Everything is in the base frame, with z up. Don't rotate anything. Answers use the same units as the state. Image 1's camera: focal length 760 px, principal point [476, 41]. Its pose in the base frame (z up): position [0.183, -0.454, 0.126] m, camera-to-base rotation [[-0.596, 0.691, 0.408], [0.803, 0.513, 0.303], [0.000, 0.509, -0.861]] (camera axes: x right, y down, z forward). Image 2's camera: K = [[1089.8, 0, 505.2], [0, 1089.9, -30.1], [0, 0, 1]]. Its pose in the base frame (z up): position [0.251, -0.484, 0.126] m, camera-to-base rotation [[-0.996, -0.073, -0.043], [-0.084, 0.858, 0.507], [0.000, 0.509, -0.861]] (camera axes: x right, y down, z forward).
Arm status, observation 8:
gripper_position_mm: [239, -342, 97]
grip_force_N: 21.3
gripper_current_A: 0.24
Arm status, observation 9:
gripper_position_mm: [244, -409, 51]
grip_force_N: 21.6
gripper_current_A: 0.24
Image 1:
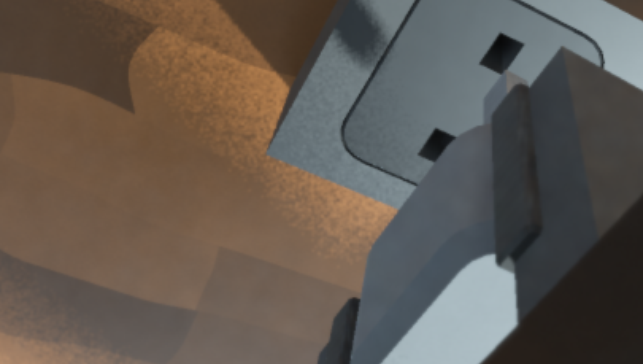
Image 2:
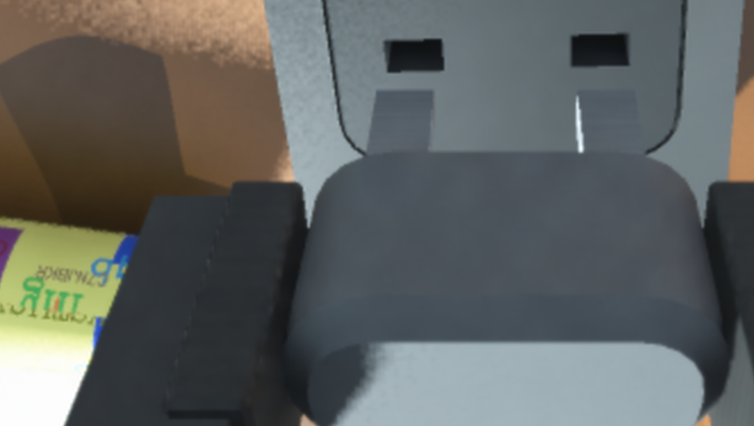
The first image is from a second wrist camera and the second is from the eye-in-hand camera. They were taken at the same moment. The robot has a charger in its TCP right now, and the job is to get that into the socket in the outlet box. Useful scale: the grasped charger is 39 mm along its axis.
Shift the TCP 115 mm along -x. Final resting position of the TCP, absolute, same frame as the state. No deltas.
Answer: [129, -409, 51]
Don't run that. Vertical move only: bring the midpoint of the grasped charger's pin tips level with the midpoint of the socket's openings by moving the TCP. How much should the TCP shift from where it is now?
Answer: [0, 0, -9]
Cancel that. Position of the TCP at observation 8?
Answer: [239, -342, 97]
